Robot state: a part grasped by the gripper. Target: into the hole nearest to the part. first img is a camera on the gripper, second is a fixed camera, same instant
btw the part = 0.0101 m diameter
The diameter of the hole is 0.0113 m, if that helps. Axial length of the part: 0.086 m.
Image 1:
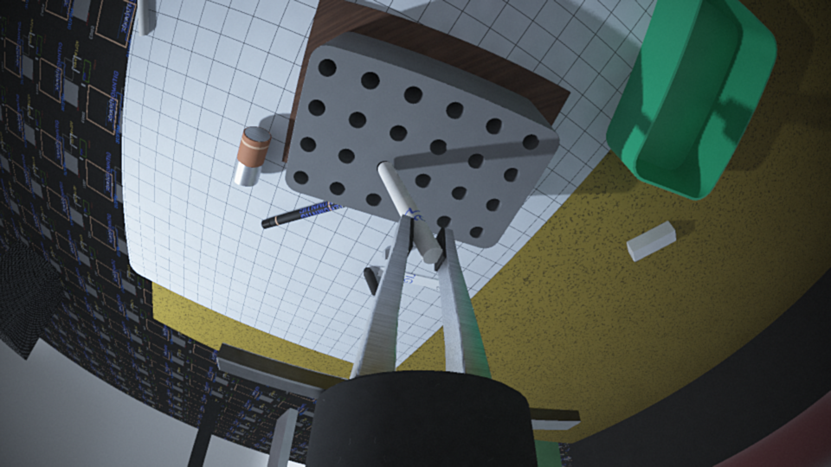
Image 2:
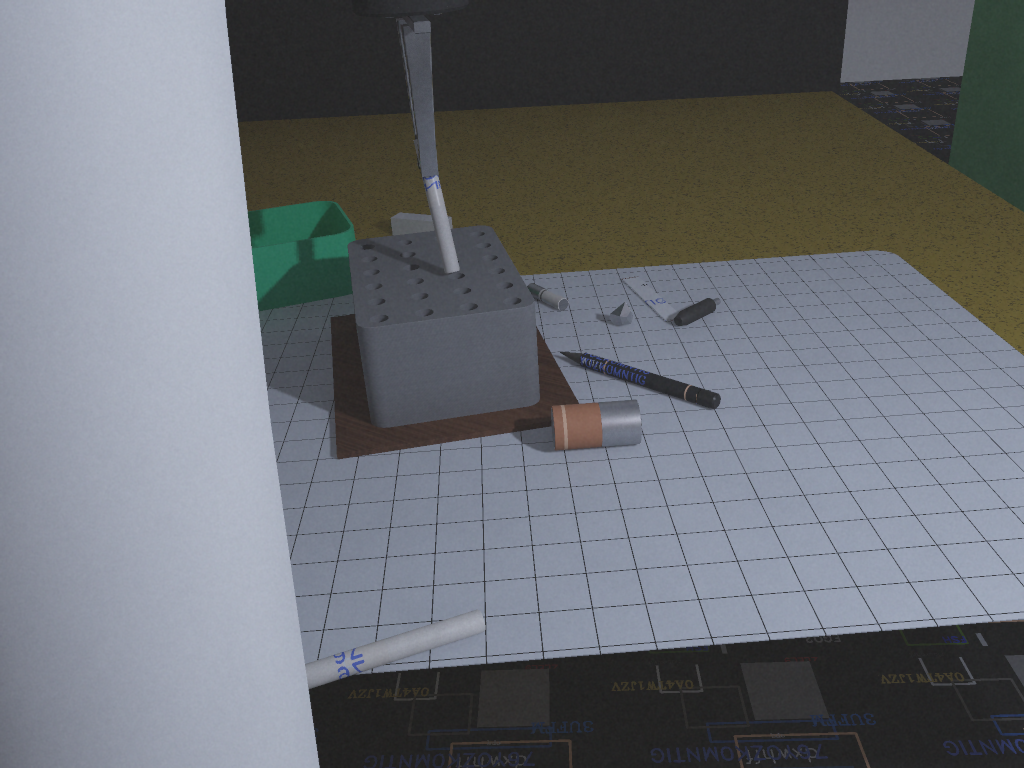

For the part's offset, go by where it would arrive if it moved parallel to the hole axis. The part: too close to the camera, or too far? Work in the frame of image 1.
Too close
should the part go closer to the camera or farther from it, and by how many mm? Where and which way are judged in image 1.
farther from the camera, 2 mm
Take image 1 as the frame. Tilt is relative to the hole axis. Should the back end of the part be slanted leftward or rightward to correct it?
It should be slanted leftward.
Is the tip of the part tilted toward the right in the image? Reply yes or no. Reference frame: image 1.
no
